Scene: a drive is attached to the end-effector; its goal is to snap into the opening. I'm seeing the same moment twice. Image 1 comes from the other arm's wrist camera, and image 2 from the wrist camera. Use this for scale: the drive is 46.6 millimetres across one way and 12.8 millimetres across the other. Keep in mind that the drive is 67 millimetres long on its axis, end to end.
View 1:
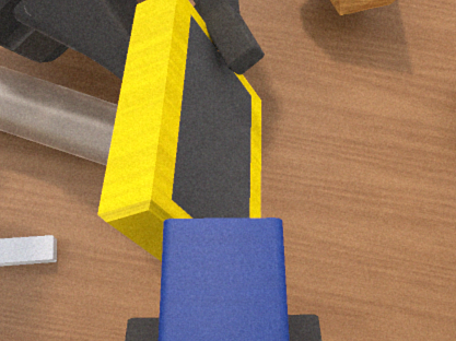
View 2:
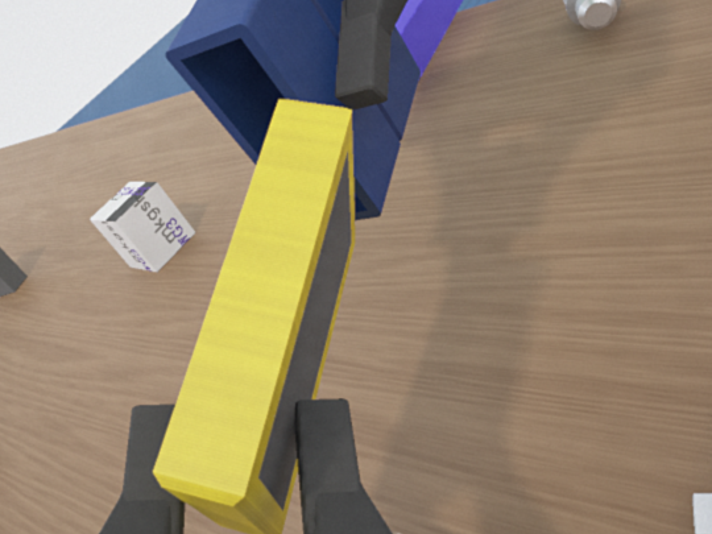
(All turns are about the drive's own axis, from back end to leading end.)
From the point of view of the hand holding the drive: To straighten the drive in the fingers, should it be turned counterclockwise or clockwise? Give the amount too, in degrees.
Clockwise, 9°
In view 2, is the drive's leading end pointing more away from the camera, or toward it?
Away
